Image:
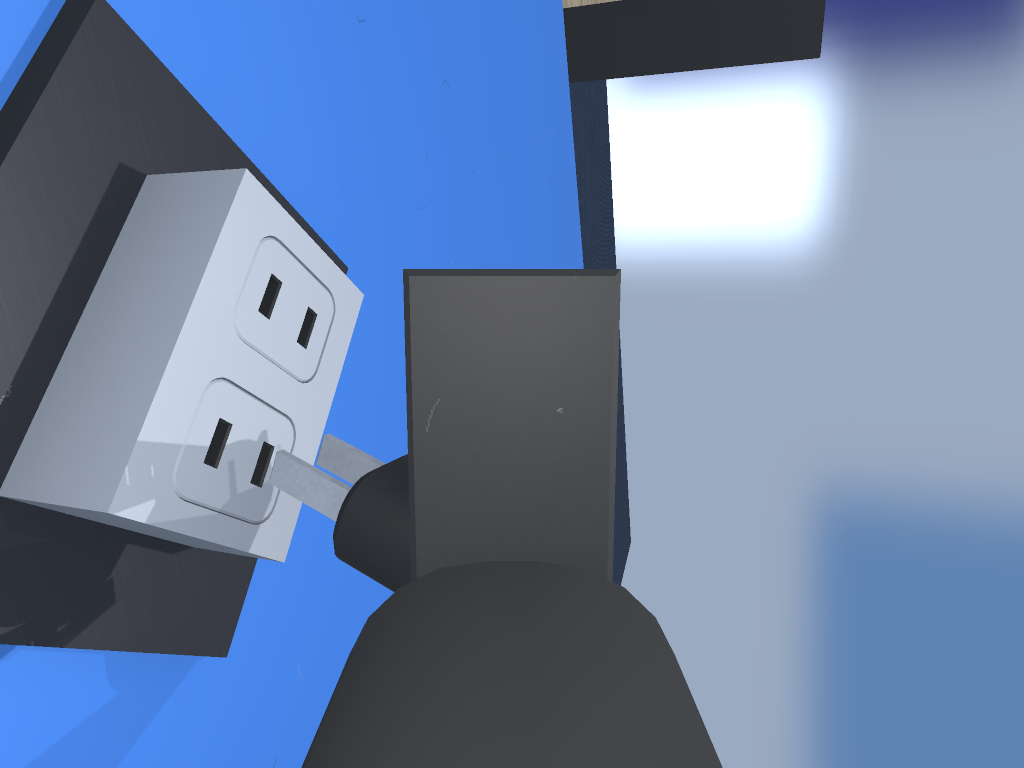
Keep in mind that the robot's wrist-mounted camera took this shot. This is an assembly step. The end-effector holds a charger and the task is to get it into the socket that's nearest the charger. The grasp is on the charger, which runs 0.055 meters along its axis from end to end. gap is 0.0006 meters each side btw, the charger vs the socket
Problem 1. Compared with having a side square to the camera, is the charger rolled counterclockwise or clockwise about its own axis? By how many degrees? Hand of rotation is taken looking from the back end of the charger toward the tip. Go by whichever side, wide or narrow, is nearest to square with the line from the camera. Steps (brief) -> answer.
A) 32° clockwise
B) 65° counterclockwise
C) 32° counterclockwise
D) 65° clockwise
Across its tip, its midline runs from (295, 471) to (302, 441)
Square to the camera, that would run from (289, 471) to (308, 441)
So it's rolled about 32° counterclockwise
=> C
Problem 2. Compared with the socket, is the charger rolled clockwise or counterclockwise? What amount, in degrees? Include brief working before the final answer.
Across its tip, its midline runs from (295, 471) to (302, 441)
Matched to the socket, that would run from (289, 471) to (308, 441)
So it's rolled about 33° counterclockwise
=> counterclockwise, 33°
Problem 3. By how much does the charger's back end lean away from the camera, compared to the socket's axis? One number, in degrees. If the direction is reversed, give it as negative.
4
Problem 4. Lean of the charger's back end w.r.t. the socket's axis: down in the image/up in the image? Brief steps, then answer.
Tip at (299, 456)
20 mm back along its center line: (388, 505)
If it were straight, that would be at (395, 466)
The difference has a component of 39.9 px down in the image
At about 5.86 px/mm, that's 39.9 / 5.86 = 6.8 mm
Its back end leans asin(6.8 / 20) = 20° that way, so its tip points up in the image
=> down
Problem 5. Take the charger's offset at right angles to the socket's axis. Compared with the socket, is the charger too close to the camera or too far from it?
Too far
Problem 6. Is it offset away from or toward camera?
Away
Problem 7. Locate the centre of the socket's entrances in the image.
(241, 454)
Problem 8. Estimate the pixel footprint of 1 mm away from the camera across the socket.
3.8
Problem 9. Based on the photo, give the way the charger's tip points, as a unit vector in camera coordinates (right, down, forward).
[-0.87, -0.40, 0.29]
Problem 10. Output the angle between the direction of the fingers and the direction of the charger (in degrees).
69°
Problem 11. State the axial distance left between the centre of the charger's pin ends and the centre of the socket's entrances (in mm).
10.3 mm
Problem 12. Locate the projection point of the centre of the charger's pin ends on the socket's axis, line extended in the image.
(288, 459)
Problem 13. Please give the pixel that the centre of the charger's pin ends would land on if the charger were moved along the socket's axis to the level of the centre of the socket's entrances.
(253, 451)
